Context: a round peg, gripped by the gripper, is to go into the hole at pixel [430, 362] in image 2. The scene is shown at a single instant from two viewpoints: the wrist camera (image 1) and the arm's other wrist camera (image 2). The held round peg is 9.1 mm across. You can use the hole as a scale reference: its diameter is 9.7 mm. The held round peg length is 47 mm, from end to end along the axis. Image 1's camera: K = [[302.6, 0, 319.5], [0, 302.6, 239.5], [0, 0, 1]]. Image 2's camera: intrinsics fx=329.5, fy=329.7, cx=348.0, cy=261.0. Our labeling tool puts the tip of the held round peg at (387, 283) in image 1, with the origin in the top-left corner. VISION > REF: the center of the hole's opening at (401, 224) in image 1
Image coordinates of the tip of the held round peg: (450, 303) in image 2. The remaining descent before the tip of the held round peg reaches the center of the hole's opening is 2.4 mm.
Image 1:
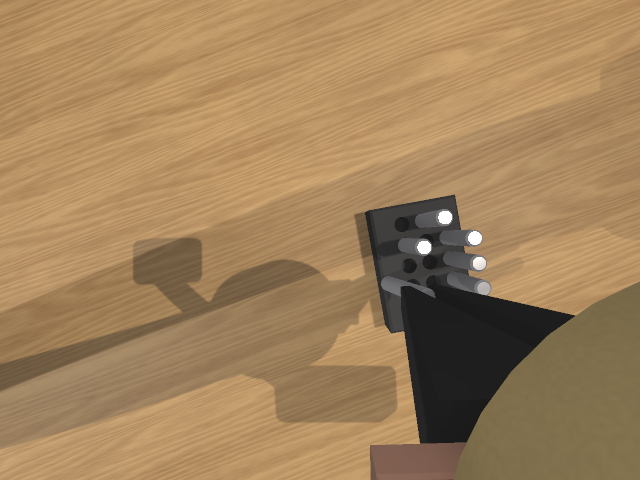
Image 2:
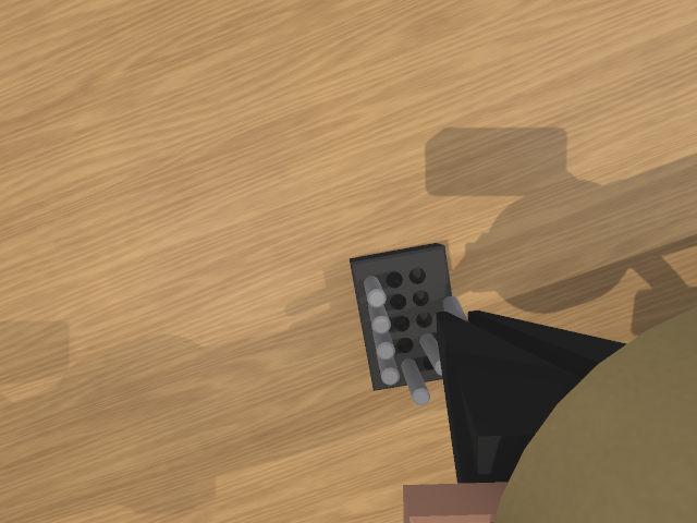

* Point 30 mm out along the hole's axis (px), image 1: (416, 222)
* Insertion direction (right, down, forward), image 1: [0.01, -0.02, 1.00]
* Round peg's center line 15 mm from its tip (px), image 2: (453, 310)
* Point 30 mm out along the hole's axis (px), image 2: (445, 388)
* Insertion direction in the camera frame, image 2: [0.00, -0.13, 0.99]
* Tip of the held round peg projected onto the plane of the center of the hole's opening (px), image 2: (449, 302)
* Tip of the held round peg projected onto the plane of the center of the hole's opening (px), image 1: (386, 282)
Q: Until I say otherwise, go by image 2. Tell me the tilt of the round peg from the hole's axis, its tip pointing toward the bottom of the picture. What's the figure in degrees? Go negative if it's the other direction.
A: -0.1
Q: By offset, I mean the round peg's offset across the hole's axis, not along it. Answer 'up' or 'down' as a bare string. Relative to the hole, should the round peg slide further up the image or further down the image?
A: down
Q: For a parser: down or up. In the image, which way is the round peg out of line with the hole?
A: up
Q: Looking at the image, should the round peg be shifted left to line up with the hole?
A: Yes
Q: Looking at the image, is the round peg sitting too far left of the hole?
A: No
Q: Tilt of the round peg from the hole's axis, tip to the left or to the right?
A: Right
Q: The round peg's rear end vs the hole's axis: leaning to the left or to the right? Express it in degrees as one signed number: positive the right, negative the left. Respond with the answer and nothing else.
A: -11.9
